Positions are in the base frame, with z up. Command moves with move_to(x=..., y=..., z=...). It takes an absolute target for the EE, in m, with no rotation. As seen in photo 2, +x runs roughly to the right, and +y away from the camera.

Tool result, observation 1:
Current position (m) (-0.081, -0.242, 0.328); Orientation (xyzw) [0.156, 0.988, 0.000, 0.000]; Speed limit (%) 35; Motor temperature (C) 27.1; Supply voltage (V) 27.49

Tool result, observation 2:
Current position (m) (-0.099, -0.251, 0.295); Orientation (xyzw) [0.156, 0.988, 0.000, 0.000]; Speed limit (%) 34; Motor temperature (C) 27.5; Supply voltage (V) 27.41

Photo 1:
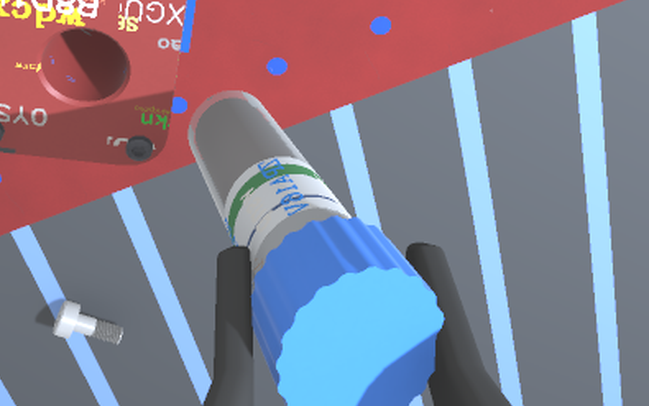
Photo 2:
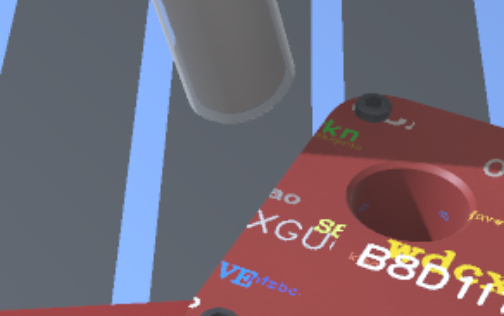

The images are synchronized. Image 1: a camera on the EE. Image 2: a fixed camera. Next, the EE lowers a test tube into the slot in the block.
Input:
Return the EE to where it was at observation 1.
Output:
move_to(x=-0.081, y=-0.242, z=0.328)
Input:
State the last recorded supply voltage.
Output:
27.41 V
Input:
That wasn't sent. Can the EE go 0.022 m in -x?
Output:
move_to(x=-0.121, y=-0.251, z=0.295)
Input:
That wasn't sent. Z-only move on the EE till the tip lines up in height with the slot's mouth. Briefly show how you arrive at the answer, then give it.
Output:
Now at (-0.099, -0.251, 0.295)
Move by (0.000, 0.000, -0.006)
x: -0.099 + 0.000 = -0.099
y: -0.251 + 0.000 = -0.251
z: 0.295 - 0.006 = 0.289
Final answer: move_to(x=-0.099, y=-0.251, z=0.289)
